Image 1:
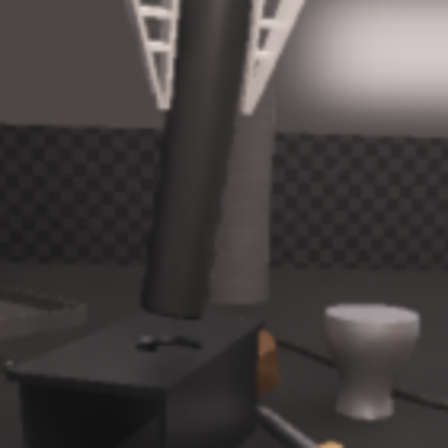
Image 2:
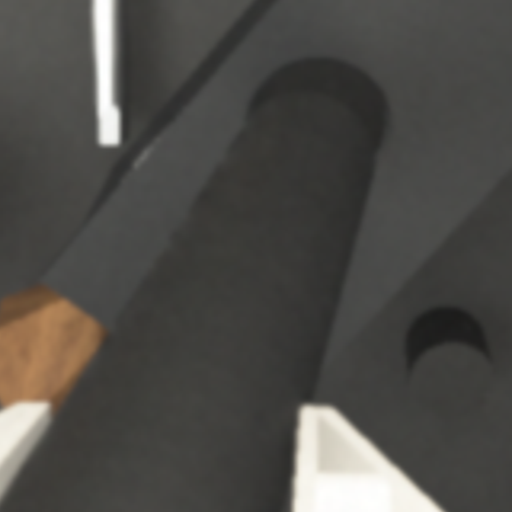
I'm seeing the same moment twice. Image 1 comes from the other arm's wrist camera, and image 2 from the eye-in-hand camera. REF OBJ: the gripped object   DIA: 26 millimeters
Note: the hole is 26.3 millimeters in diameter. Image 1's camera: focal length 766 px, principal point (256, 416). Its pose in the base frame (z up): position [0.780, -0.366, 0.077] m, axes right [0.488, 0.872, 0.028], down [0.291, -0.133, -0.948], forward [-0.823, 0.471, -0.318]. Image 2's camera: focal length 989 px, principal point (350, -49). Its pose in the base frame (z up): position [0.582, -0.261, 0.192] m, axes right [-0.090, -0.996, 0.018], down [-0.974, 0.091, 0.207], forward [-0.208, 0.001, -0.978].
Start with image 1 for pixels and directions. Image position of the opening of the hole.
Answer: (168, 344)
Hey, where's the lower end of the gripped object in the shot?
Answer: (172, 313)
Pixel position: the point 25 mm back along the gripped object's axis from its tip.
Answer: (182, 248)
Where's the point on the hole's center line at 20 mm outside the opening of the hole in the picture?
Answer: (167, 293)
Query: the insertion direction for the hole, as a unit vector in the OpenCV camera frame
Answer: [-0.03, 0.95, 0.32]
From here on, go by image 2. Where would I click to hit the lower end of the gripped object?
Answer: (307, 155)
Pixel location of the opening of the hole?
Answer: (319, 127)
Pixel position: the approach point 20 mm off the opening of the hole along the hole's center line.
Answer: (317, 170)
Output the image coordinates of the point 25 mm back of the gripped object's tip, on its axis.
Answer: (279, 216)
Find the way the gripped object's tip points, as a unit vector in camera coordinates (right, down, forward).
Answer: [0.14, -0.20, 0.97]
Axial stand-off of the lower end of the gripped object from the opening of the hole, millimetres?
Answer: 12.1 mm
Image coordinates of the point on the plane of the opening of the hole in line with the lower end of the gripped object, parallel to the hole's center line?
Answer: (308, 130)
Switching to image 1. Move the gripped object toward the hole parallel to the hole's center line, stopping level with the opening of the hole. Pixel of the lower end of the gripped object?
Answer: (172, 343)
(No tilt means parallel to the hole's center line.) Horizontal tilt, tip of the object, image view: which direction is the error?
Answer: Left
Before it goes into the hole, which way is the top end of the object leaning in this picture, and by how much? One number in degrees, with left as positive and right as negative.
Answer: -9°
